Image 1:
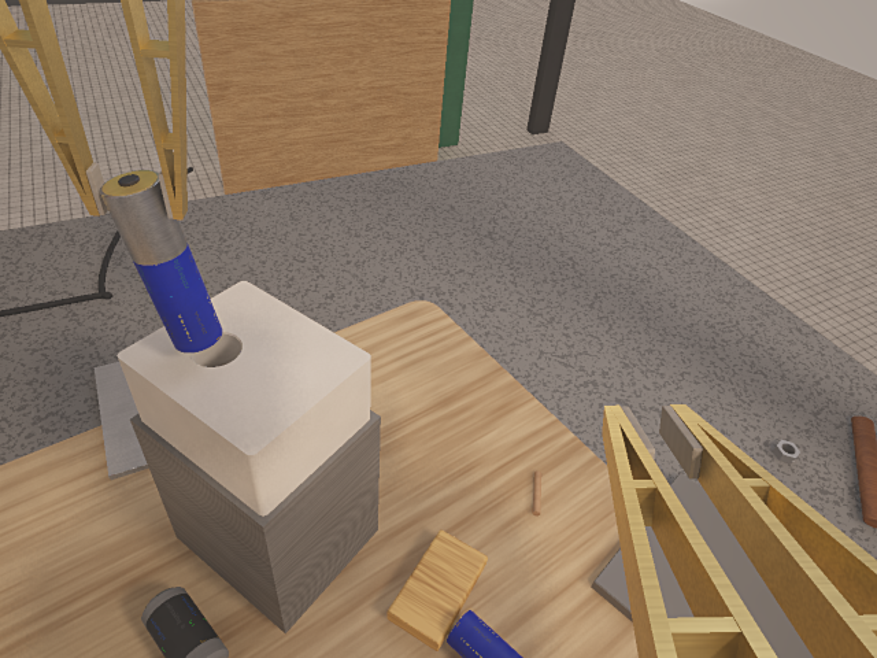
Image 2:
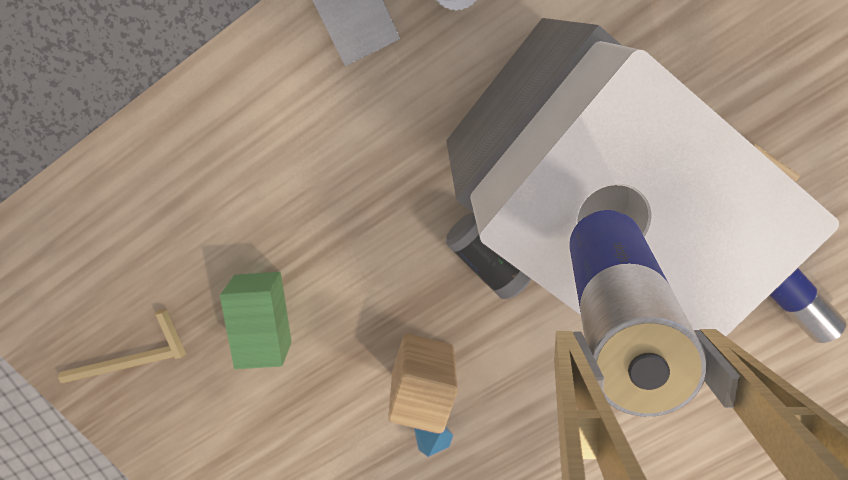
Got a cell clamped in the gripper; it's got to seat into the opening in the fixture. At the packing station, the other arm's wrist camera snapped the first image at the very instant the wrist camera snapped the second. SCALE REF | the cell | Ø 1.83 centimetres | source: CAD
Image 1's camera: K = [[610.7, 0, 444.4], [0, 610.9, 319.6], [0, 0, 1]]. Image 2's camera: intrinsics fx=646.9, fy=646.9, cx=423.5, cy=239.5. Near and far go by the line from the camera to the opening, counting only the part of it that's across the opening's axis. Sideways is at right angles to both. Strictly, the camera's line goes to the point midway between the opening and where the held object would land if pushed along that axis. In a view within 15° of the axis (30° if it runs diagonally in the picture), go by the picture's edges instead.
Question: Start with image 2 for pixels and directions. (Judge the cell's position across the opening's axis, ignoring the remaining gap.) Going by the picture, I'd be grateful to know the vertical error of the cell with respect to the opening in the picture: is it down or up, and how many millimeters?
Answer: Down, 3.4 mm

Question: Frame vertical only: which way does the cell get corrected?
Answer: Toward the top

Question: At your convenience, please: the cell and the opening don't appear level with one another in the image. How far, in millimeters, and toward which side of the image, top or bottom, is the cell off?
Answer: Toward the bottom, 3.4 mm

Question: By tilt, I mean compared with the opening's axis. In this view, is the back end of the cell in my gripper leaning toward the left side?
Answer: Yes

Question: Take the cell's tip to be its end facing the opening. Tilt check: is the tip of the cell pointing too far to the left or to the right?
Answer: right

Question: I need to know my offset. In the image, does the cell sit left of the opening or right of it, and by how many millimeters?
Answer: Left of it, 4.2 mm

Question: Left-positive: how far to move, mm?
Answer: -4.2 mm

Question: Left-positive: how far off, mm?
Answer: 4.2 mm

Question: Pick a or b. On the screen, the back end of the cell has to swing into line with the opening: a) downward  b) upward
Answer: a

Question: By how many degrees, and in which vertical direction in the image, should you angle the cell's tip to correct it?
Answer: 2° up
